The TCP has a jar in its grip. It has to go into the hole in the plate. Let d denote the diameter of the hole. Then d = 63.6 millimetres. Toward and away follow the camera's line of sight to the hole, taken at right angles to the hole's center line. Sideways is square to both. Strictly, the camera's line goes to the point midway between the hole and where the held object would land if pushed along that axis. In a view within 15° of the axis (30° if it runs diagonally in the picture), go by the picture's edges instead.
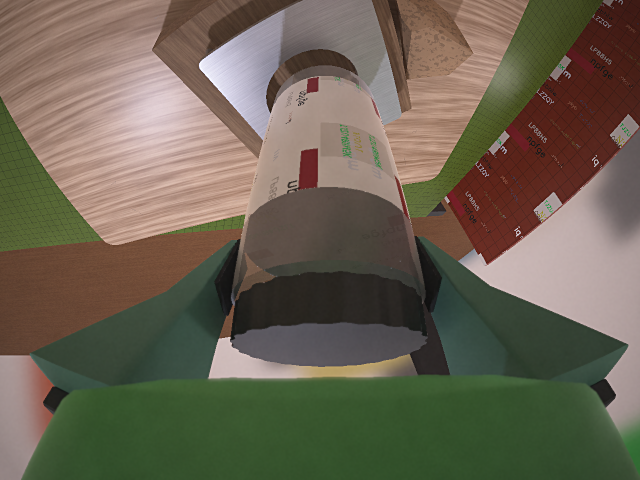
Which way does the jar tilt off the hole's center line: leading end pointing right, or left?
Right

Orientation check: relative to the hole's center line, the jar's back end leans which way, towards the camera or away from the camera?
Towards

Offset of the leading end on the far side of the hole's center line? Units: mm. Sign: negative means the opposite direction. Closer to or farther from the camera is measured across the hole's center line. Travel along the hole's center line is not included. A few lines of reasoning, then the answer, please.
Leading end at (324, 110), hole at (314, 92)
Gap along the axis ≈ 20.0 mm
Pushed straight in, it lands at (314, 94)
Its miss has a component of 1.7 px away from the camera
Scale that way ≈ 1.21 px/mm
Offset = 1.7 / 1.21 = 1.4 mm
Answer: 1.4

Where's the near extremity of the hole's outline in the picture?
(291, 57)

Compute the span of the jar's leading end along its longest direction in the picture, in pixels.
94

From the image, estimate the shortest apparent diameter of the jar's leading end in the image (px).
80

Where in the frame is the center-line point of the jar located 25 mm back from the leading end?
(325, 132)

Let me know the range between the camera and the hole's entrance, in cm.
19.0 cm

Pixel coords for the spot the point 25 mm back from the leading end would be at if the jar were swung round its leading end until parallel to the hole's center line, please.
(339, 135)
